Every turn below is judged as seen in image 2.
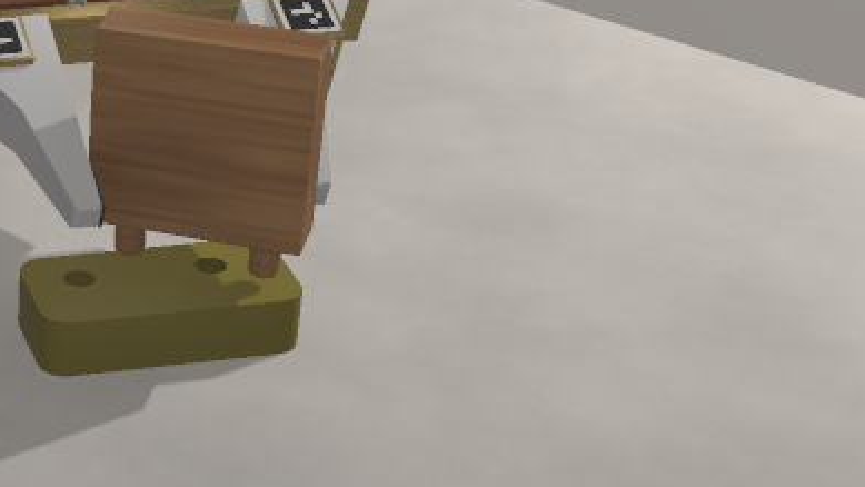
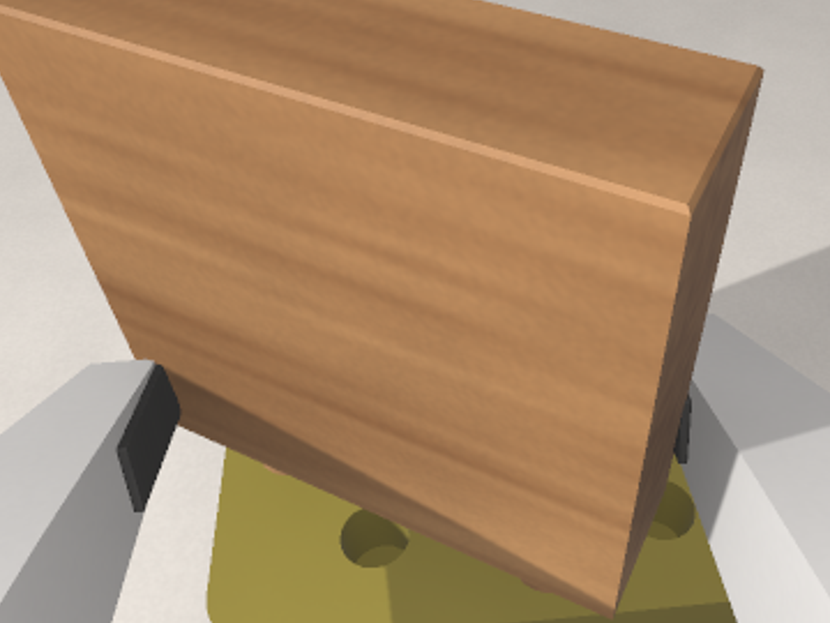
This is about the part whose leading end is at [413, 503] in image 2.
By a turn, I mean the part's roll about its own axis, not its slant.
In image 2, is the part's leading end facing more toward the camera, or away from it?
Away

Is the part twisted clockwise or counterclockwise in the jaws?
Clockwise
